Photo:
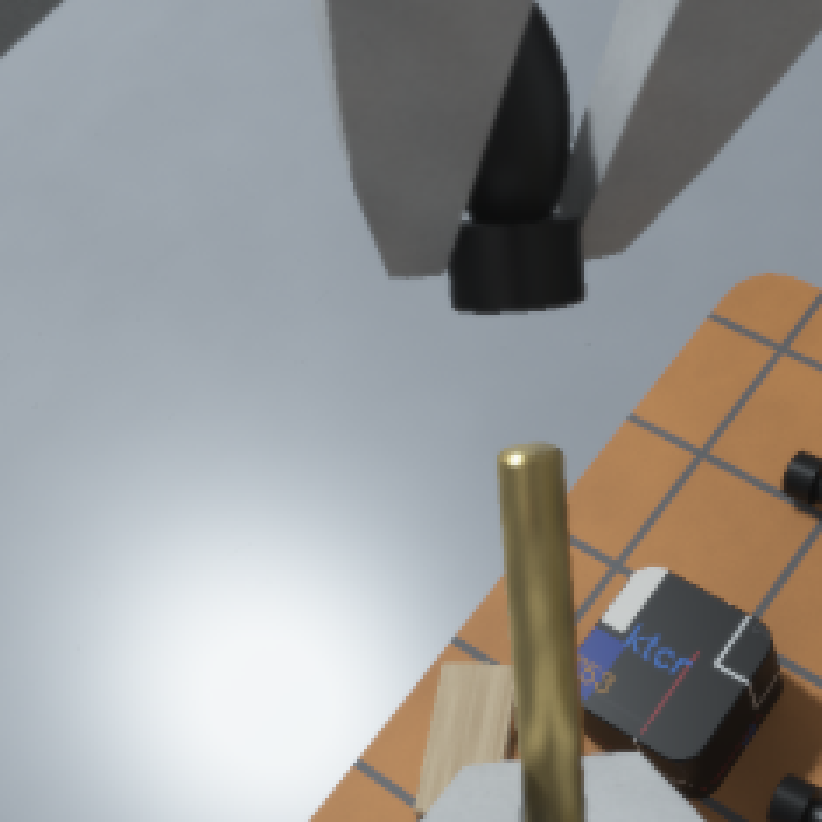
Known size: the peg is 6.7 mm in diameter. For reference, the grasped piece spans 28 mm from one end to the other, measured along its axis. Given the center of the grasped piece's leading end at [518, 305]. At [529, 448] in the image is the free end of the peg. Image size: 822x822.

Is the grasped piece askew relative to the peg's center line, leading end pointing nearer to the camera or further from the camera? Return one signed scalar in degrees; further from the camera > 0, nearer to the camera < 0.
0
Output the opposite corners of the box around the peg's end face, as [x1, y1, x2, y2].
[502, 443, 556, 454]
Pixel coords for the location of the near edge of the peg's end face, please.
[529, 454]
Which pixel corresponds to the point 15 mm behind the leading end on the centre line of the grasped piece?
[507, 148]
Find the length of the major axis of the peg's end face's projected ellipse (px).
54
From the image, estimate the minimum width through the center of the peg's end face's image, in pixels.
11
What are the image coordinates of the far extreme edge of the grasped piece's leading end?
[518, 297]
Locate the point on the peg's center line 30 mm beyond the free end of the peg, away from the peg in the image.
[506, 139]
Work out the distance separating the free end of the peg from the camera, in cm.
16.5 cm
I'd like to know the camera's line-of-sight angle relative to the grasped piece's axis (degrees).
83
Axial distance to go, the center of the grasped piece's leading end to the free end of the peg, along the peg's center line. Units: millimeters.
14 mm
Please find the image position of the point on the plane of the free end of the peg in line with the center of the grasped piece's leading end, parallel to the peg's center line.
[529, 448]
